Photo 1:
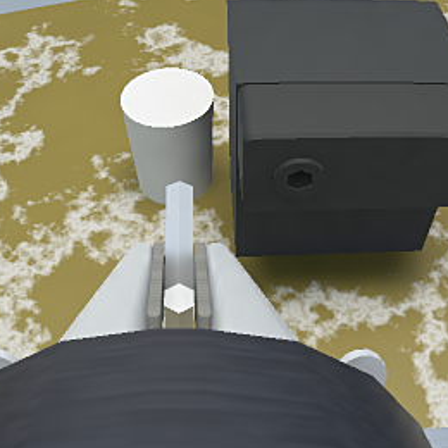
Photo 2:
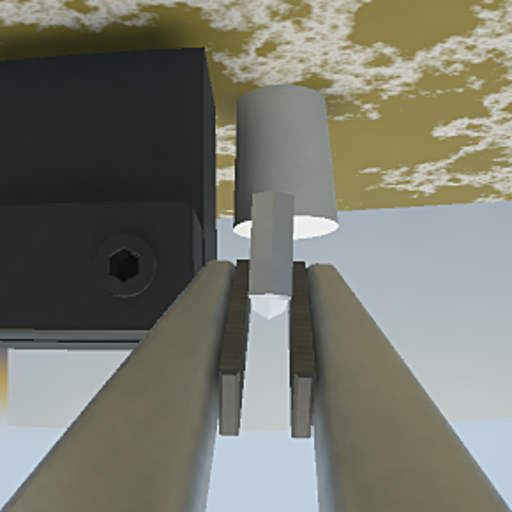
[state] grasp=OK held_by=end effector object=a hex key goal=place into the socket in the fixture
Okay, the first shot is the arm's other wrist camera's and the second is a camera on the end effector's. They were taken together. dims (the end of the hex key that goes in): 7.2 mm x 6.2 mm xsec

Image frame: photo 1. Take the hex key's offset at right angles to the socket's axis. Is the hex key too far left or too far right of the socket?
left
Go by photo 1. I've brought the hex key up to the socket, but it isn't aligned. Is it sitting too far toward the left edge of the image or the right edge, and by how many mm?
The left edge, 30.5 mm
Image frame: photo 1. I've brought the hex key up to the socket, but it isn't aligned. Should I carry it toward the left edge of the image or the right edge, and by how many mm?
The right edge, 30.5 mm
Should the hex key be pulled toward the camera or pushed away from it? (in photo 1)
pushed
